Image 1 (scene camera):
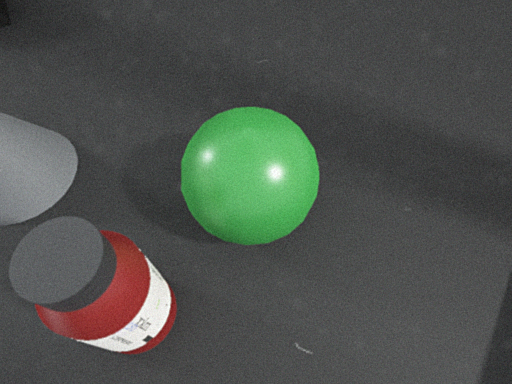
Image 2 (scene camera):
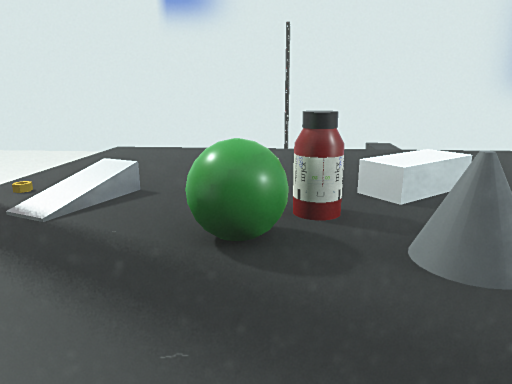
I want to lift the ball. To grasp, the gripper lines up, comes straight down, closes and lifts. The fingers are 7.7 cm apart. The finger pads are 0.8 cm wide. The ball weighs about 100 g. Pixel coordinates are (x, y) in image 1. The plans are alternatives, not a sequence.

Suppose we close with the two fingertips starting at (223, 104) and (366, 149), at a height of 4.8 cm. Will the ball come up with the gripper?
No

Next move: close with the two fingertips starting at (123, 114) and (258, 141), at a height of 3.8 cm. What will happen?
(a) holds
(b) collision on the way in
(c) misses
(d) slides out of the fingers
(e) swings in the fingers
b

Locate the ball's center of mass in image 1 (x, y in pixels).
(250, 176)

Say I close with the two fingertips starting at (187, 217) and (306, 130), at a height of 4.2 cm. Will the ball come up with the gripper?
Yes

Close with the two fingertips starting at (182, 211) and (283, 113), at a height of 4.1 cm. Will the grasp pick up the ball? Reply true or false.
true
